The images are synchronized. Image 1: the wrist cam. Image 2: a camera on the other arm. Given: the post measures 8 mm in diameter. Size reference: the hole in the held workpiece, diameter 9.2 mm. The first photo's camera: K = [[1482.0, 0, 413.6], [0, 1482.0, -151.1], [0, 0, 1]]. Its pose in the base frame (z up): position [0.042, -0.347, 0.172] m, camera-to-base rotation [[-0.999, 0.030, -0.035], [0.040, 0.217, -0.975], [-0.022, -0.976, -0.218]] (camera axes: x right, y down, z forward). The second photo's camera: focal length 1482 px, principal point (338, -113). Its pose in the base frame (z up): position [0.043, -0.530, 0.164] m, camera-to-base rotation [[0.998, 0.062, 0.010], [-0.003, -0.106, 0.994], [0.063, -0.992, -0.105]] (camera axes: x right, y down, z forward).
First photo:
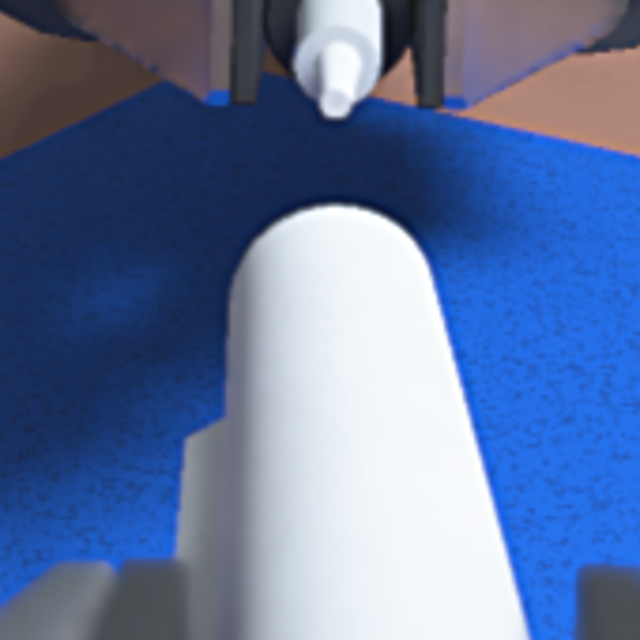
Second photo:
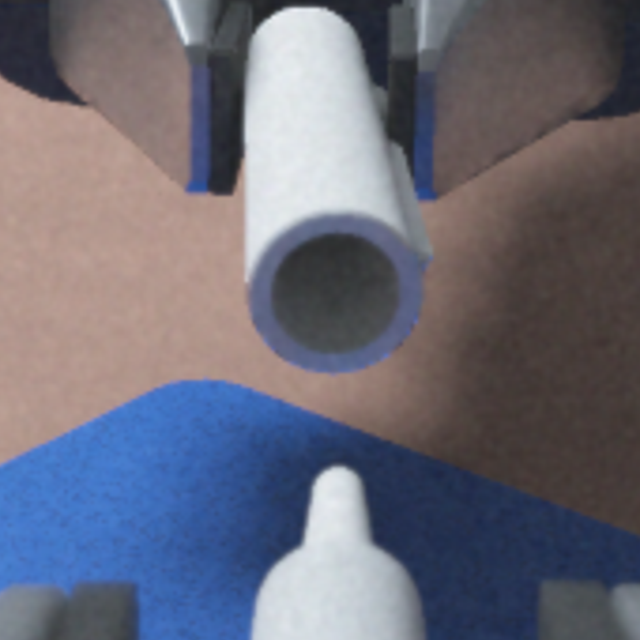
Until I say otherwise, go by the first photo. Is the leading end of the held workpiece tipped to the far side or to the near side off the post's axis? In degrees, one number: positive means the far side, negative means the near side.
2
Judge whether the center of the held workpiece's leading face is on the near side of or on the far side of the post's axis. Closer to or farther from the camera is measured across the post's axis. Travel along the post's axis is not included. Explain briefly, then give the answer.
The first photo: leading end at (332, 302), post at (336, 103)
The second photo: leading end at (335, 293), post at (338, 490)
Let g be the gap along the axis, d the offset away from the first photo's camera, and s the offset to the right in the first photo
s ≈ 0.2 mm
In the first photo it looks 12.1 mm out along the axis: 0.33 g + 0.94 d = 12.1
In the second photo it looks 12.7 mm out along the axis: 0.52 g - 0.85 d = 12.7
Solving: g = 28.9 mm, d = 2.7 mm
So: Far side
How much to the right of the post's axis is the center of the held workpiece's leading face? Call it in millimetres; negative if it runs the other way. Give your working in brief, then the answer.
Leading end at (332, 302), post at (336, 103)
Gap along the axis ≈ 28.9 mm
Pushed straight on, it lands at (337, 135)
Its miss has a component of 2.7 px right
Scale that way ≈ 12.44 px/mm
Offset = 2.7 / 12.44 = 0.2 mm
So: 0.2
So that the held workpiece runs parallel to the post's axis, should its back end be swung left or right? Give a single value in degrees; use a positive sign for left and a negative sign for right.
4
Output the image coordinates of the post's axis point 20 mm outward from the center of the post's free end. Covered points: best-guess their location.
(332, 202)
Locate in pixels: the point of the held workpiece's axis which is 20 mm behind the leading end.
(352, 485)
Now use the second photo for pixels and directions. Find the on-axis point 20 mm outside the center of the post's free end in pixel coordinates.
(338, 313)
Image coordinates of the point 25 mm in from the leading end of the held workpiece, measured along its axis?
(318, 161)
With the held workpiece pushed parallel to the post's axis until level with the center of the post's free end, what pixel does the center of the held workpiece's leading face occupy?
(334, 540)
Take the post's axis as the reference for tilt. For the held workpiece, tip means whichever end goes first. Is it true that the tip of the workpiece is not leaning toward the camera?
Yes
